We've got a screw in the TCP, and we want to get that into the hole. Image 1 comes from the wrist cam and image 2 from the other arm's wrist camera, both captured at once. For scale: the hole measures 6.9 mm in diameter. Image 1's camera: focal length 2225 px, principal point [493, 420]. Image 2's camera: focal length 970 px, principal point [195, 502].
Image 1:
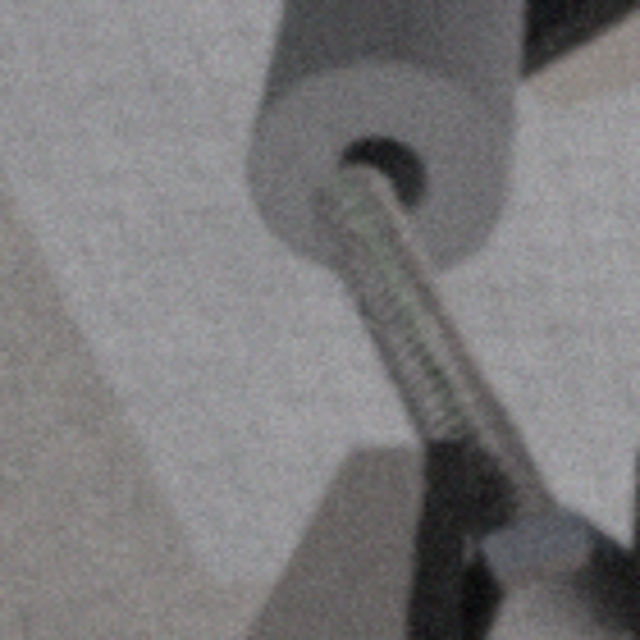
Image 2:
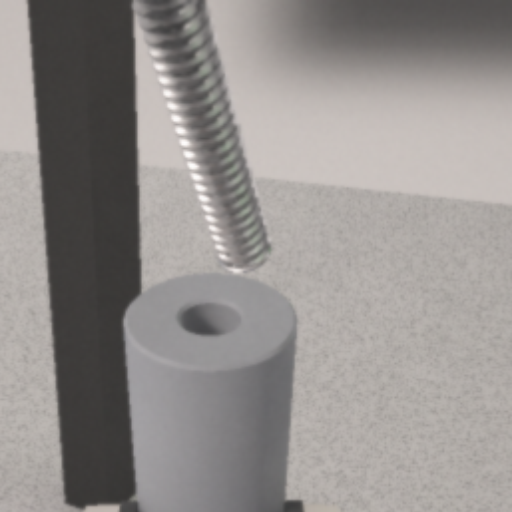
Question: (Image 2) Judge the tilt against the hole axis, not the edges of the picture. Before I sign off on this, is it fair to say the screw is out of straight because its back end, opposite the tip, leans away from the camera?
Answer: No
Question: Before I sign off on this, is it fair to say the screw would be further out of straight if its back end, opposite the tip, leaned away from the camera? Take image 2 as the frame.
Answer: No
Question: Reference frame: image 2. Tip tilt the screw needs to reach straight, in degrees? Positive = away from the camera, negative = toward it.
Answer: -16°
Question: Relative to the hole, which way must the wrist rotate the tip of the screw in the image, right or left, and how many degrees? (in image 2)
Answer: Left, 13 degrees
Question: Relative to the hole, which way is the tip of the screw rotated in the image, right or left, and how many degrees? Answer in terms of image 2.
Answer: Right, 13 degrees
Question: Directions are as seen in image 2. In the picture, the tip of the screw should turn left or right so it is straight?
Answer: left
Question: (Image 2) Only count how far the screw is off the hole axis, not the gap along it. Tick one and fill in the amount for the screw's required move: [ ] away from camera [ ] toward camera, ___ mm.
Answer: Away from camera, 1.7 mm
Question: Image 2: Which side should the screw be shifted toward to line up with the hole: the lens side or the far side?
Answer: the far side
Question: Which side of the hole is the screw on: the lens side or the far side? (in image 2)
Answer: the lens side
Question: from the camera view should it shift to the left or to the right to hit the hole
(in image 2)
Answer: to the left
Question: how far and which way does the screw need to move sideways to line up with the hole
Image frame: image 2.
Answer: 3.7 mm left
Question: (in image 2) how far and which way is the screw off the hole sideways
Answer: 3.7 mm right
